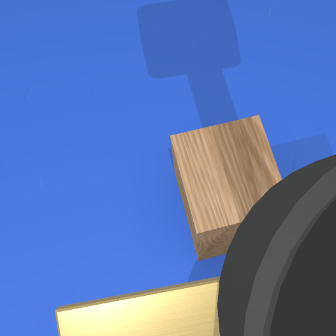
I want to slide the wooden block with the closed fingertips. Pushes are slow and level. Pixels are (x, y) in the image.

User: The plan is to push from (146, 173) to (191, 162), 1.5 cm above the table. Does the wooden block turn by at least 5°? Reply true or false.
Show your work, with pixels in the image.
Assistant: In the image, it goes mostly right.
The center of mass is at (228, 189). Projected to the push's height, it's at (227, 195).
The push's line passes above the center of mass.
Pushing right, above the center of mass, turns it clockwise.
Answer: true
